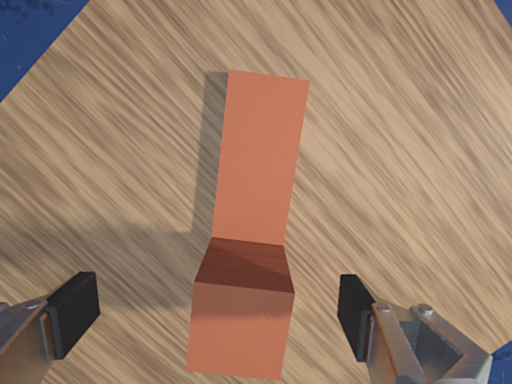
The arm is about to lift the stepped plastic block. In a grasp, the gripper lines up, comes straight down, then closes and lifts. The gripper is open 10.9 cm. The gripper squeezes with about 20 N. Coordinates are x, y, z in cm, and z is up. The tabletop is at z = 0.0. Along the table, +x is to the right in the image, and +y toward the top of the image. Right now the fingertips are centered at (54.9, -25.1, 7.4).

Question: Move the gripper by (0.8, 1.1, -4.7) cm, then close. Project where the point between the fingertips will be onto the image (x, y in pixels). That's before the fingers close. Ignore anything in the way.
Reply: (239, 235)

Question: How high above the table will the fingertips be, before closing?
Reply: 2.7 cm

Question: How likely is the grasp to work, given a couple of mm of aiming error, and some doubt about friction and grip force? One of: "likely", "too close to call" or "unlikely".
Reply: too close to call
